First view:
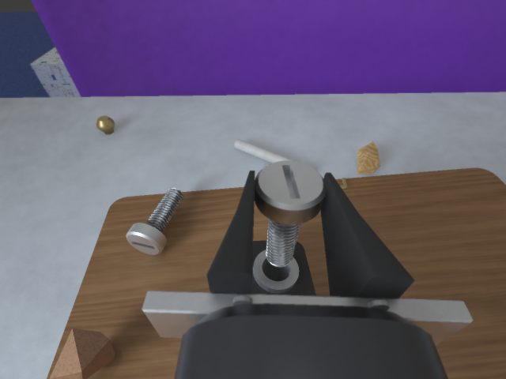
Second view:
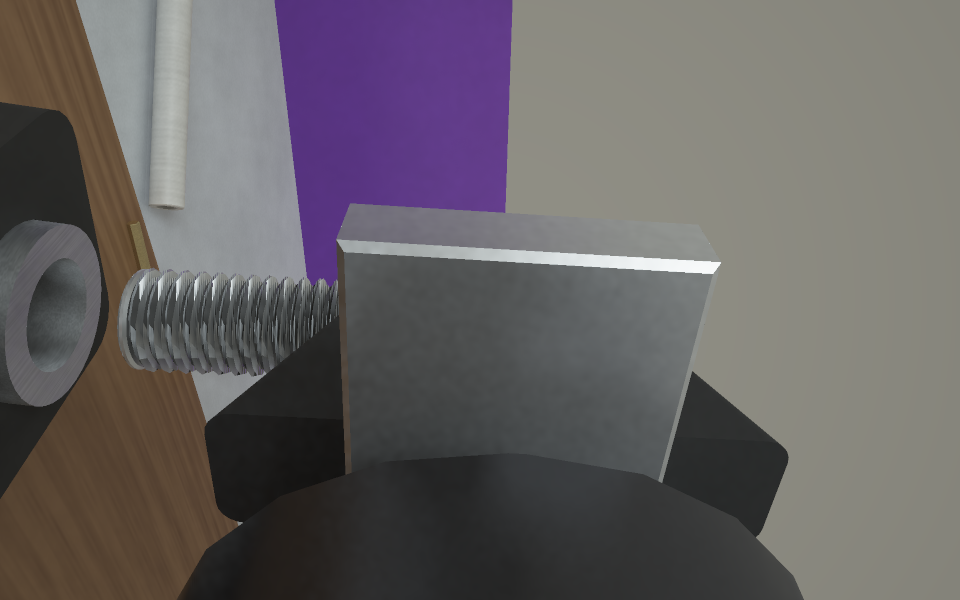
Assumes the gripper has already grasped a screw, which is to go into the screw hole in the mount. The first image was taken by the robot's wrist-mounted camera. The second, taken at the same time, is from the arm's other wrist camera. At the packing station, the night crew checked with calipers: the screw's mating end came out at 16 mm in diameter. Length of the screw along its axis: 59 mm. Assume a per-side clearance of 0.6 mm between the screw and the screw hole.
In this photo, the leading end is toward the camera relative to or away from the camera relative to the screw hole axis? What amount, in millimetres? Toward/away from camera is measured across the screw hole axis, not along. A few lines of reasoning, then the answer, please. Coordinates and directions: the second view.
The second view: leading end at (139, 318), screw hole at (58, 315)
The first view: leading end at (279, 255), screw hole at (276, 267)
Let g be the gap along the axis, d the offset away from the second view's camera, and s the offset downward in the second view
s ≈ -0.9 mm
In the second view it looks 10.6 mm out along the axis: 0.9 g + 0.43 d = 10.6
In the first view it looks 7.0 mm out along the axis: 0.52 g + 0.81 d - 0.27 s = 7.0
Solving: g = 11.2 mm, d = 1.1 mm
Answer: 1.1 mm away

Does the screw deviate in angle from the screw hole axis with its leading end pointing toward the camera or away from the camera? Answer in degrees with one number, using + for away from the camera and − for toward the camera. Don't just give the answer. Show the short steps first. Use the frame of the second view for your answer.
If it were straight, the screw would be seen about 70° from end-on
It's seen about 67° from end-on
Its rear end leans 70 - 67 = 3° toward the camera, so its leading end points away from the camera
Answer: +3

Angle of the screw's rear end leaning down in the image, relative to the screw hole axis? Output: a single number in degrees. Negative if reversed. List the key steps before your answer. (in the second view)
Leading end at (139, 318)
20 mm back along its center line: (271, 326)
If it were straight, that would be at (271, 335)
The difference has a component of 9.3 px up in the image
At about 6.5 px/mm, that's 9.3 / 6.5 = 1.4 mm
Its rear end leans asin(1.4 / 20) = 4° that way, so its leading end points down in the image
Answer: -4

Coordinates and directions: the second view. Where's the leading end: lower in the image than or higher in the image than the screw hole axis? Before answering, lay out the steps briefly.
Leading end at (139, 318), screw hole at (58, 315)
Gap along the axis ≈ 11.1 mm
Pushed straight in, it lands at (64, 309)
Its miss has a component of 6.3 px up in the image
Scale that way ≈ 6.68 px/mm
Offset = 6.3 / 6.68 = 0.9 mm
Answer: higher

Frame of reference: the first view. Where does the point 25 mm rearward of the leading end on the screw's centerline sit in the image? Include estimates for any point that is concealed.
(283, 229)

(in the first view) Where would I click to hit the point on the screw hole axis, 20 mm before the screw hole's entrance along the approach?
(282, 249)

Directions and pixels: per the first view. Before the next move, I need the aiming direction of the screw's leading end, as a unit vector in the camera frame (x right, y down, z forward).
[-0.01, 0.70, 0.71]

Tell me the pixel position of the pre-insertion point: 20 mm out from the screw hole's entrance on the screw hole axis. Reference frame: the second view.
(195, 332)

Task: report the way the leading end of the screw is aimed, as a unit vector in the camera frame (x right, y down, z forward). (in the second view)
[-1.00, -0.06, -0.03]

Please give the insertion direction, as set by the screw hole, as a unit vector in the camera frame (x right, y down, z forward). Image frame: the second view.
[-0.99, -0.13, -0.08]

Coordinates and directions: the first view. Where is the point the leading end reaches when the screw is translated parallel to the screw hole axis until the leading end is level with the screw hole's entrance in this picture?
(276, 265)
